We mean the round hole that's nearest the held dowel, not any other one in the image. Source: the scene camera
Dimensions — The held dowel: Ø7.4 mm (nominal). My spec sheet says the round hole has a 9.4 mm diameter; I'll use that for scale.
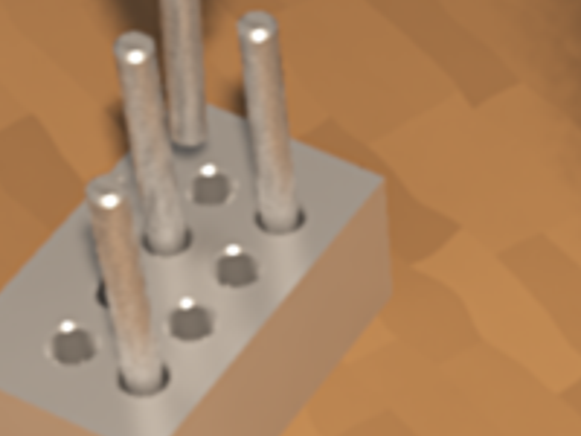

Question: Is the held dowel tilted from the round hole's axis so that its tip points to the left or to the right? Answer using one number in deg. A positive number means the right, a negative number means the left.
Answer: -4

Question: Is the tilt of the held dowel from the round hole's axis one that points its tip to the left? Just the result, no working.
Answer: yes

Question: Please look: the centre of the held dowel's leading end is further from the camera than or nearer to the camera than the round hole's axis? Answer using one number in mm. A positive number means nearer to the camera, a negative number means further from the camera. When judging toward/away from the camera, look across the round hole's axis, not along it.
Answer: 0.5

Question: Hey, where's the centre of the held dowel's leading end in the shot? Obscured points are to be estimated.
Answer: (188, 136)

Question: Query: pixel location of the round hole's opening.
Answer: (211, 186)

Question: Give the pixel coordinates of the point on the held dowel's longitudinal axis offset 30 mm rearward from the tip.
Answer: (181, 16)

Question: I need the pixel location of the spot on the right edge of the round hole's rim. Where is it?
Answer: (234, 183)

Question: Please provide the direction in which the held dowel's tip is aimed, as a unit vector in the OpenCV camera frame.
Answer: [-0.12, 0.54, 0.84]

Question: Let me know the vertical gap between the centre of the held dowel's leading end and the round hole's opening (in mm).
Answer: 14.5 mm

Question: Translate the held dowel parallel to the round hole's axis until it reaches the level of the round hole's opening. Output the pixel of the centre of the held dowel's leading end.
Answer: (197, 189)

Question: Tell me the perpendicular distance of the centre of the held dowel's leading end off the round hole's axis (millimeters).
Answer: 2.9 mm
